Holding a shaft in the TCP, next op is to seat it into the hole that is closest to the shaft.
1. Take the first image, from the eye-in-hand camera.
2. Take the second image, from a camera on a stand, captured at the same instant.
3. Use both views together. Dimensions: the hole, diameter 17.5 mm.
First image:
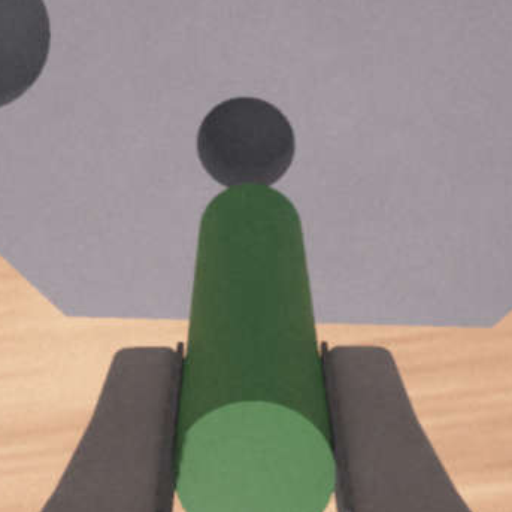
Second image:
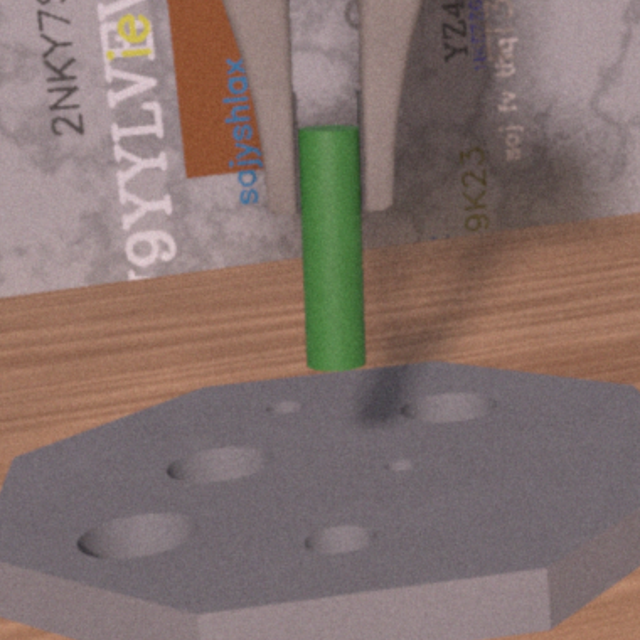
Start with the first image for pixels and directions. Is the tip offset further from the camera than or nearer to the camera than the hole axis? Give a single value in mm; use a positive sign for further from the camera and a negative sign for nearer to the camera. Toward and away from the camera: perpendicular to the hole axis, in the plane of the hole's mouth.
-1.3
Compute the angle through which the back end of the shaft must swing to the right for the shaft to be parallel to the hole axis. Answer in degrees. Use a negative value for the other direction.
-3
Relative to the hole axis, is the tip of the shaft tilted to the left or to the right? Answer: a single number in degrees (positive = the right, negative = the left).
-3
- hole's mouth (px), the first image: (245, 144)
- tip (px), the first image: (250, 232)
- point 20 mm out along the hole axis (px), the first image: (239, 181)
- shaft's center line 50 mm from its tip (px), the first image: (253, 436)
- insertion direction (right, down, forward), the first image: [0.08, -0.21, 0.97]
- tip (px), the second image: (336, 363)
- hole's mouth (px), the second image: (340, 539)
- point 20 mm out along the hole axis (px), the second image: (333, 460)
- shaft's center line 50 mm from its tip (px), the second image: (329, 154)
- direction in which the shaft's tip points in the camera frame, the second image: [0.02, 0.98, 0.19]
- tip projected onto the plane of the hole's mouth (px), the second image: (352, 536)
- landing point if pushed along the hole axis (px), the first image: (262, 139)
